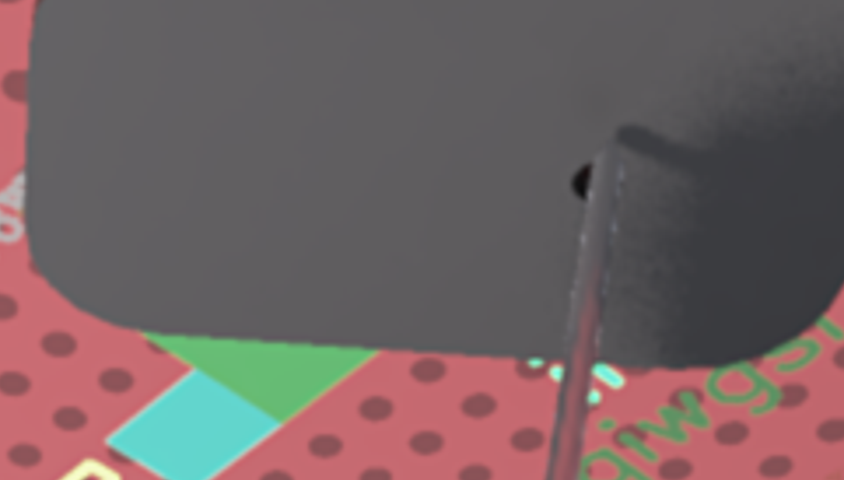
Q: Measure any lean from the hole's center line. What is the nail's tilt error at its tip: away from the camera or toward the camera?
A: The tip is off by 4° away from the camera.
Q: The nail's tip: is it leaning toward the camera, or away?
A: away
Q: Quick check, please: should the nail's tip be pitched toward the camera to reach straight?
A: Yes
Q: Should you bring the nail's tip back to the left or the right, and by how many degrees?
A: The left, 12°
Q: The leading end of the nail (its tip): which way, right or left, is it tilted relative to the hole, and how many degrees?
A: Right, 12°
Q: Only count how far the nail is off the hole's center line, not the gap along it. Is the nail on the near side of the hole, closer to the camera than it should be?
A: Yes
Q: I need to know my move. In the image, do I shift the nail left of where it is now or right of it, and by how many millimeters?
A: Left of it, 1.5 mm
